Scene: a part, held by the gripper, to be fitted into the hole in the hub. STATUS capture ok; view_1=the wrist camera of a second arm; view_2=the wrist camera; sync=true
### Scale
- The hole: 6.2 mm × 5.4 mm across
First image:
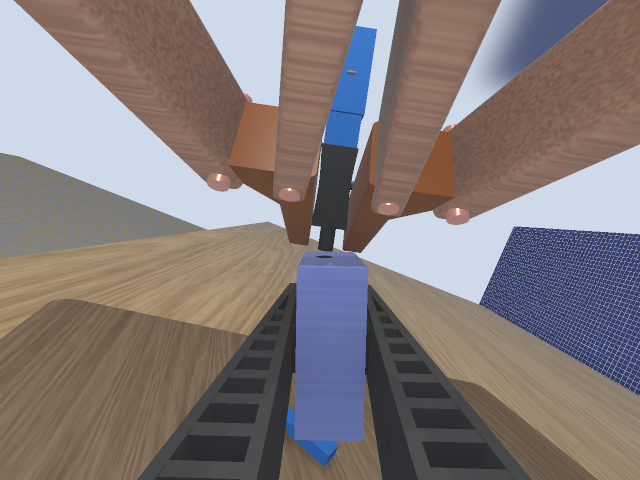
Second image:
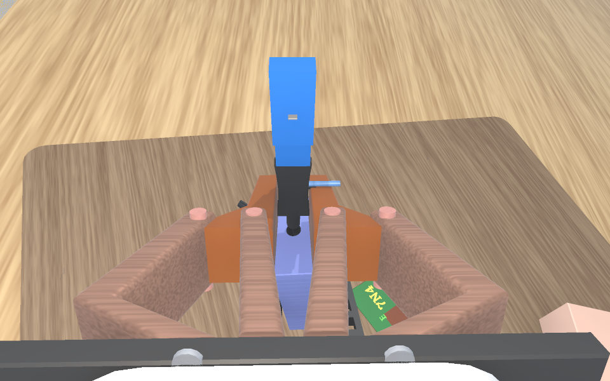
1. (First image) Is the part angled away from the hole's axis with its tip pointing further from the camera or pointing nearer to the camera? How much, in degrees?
0.2° nearer
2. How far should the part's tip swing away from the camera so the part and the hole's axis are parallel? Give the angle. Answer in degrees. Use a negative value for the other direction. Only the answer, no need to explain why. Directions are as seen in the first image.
0.2
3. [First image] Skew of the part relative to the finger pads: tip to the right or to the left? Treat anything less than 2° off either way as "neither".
neither
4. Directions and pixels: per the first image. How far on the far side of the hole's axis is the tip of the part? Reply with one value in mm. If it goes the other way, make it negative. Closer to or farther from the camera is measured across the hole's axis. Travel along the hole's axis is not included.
1
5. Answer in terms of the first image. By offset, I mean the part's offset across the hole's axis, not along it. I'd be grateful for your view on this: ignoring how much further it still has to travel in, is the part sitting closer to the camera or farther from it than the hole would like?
farther
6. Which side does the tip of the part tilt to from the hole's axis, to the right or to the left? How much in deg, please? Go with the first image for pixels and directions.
6.9° left
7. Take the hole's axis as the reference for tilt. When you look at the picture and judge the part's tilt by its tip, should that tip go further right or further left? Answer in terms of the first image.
The tip should go further right.
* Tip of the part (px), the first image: (325, 250)
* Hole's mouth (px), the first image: (324, 256)
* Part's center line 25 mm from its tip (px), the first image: (336, 171)
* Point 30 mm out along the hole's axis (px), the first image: (326, 159)
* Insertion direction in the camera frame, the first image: [-0.02, 1.00, 0.07]
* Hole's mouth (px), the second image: (293, 229)
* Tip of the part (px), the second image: (293, 223)
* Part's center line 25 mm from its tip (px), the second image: (293, 177)
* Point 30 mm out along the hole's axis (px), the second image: (281, 175)
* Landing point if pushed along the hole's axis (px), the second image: (294, 226)
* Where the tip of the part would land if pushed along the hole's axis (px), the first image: (325, 256)
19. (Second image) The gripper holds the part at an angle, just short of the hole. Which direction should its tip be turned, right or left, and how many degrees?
Right, 6.9 degrees
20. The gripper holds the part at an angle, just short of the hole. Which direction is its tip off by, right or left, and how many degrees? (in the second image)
Left, 6.9 degrees
